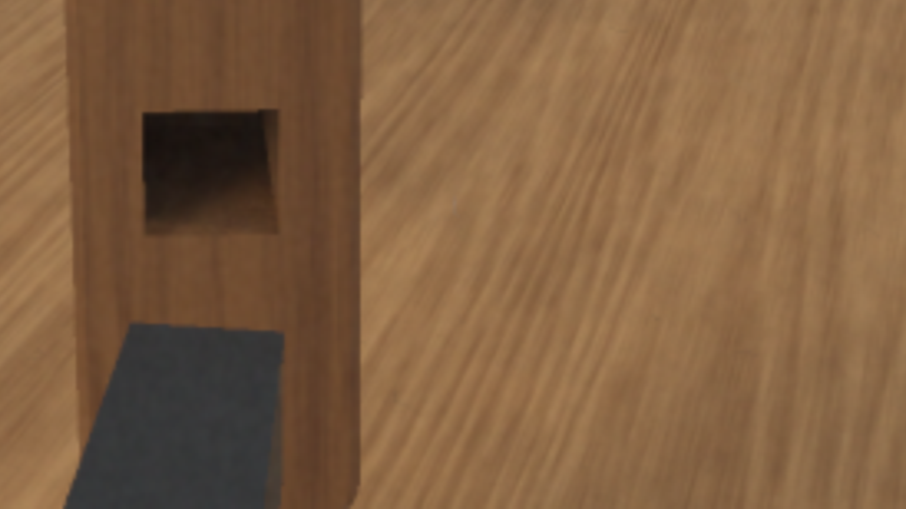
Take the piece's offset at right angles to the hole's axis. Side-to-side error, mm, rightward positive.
-2.2 mm
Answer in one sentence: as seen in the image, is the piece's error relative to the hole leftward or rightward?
Its error is leftward.
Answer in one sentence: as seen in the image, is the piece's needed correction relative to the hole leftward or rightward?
Its needed correction is rightward.
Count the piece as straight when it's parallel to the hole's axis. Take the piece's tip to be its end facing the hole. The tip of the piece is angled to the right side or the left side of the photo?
It is angled to the right side.
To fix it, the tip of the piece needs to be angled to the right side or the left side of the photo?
It needs to be angled to the left side.
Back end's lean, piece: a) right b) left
b
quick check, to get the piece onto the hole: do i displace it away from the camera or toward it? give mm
away from the camera, 3.3 mm
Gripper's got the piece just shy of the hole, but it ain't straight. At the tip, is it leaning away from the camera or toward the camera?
Away
